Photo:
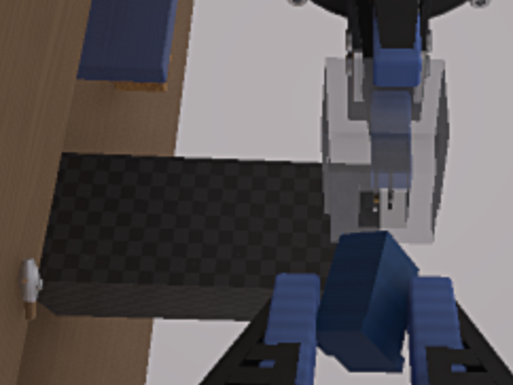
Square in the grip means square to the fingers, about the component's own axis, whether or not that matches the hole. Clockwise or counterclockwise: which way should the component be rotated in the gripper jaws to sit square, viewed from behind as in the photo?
Clockwise
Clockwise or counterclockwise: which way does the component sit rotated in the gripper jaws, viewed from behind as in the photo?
Counterclockwise
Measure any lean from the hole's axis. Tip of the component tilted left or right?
Right
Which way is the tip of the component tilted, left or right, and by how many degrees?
Right, 13 degrees
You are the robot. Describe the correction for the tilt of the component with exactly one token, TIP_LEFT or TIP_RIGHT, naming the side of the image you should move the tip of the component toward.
TIP_LEFT
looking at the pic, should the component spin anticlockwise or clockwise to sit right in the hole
clockwise
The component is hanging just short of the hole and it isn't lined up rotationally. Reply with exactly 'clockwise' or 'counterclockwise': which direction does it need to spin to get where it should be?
clockwise
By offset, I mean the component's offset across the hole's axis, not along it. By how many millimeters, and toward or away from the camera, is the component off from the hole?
13 mm toward the camera.
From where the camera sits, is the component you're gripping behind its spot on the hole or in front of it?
In front
